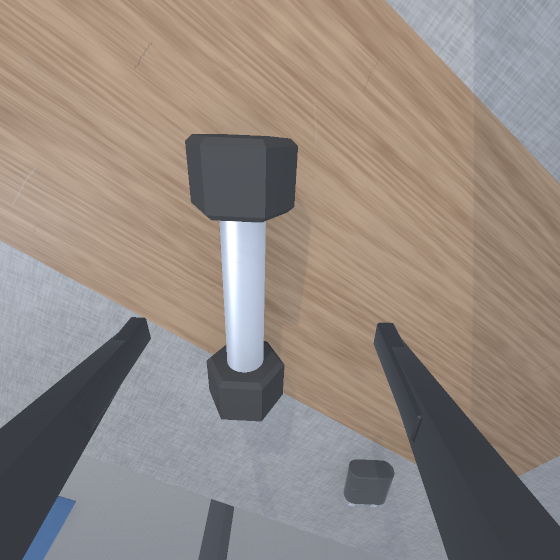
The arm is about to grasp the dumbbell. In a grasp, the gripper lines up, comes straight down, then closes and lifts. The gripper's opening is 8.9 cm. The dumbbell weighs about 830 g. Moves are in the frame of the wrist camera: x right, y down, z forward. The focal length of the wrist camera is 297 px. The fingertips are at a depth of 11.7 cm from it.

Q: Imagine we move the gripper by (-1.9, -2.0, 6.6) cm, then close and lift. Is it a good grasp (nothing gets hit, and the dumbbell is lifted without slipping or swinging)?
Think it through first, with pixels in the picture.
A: Open fingertips: (165, 279) and (309, 281)
Their height above the table: 1.3 cm
Way in: clear.
The fingers overlap it by 2.2 cm from their tips.
Width at the pads: 2.4 cm
Once gripped, the pads press on it head-on.
Weight: about 830 g
Center of mass: (244, 294), 0.4 cm horizontally from the middle of where it's gripped
The pads can hold that.
Answer: Yes

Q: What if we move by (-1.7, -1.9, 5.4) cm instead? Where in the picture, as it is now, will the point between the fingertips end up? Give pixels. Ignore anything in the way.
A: (237, 281)

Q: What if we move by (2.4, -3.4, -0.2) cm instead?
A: (321, 243)
